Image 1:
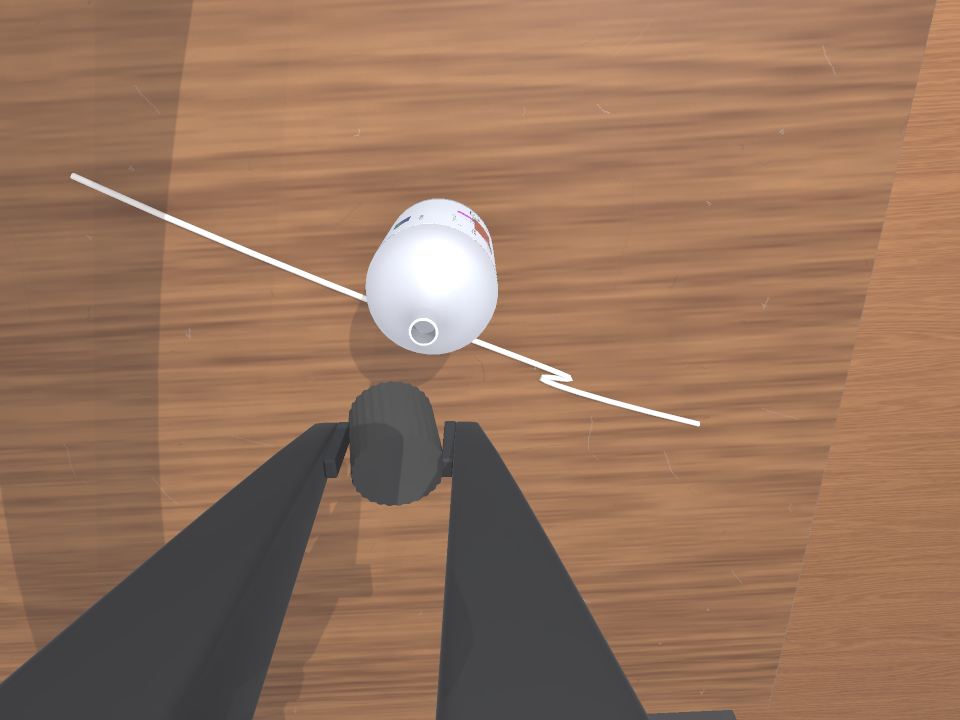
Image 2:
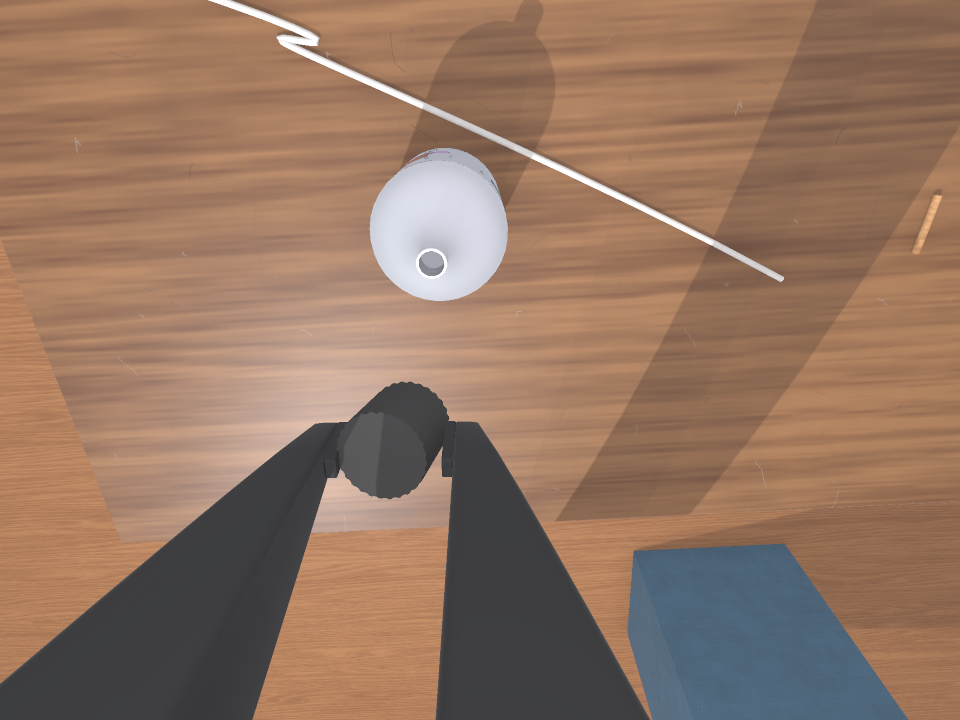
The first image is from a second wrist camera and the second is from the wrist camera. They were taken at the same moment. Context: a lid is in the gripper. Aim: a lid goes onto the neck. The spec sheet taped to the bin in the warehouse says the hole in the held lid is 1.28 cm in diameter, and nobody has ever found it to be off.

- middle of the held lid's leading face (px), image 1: (391,415)
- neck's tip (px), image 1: (423,332)
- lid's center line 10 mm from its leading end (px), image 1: (395,444)
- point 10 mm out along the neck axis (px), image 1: (421,342)
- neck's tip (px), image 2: (431,263)
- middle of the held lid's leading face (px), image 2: (409,420)
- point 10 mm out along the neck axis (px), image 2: (429,271)
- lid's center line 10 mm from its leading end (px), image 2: (394,438)
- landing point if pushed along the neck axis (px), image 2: (433,300)
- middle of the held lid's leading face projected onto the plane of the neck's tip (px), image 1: (421,297)
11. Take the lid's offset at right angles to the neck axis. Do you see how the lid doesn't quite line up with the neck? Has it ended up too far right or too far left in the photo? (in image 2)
It's ended up too far right.
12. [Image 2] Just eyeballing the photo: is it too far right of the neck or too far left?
It's too far right.
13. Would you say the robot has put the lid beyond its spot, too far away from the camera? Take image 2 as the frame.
Yes
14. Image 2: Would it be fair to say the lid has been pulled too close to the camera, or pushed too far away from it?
pushed
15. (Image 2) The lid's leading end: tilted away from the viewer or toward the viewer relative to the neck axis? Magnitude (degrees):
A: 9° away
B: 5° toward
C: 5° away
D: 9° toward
C
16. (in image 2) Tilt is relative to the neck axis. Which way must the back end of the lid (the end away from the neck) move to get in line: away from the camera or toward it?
Away from the camera
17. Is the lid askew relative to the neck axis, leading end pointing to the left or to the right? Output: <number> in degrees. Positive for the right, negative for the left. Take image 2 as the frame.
+13
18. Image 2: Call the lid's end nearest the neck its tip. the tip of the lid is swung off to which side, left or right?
right
